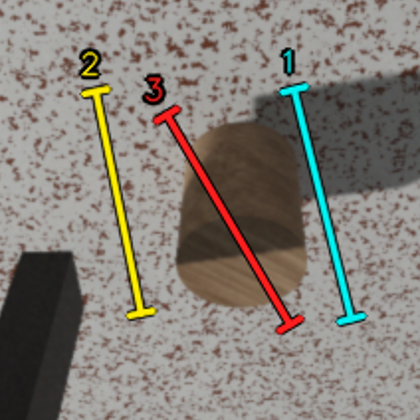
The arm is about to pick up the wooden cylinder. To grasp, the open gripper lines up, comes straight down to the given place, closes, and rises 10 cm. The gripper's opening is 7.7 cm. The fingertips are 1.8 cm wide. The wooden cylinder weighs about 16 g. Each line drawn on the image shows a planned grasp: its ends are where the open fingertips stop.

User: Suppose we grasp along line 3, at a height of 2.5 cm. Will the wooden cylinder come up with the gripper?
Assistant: Yes.
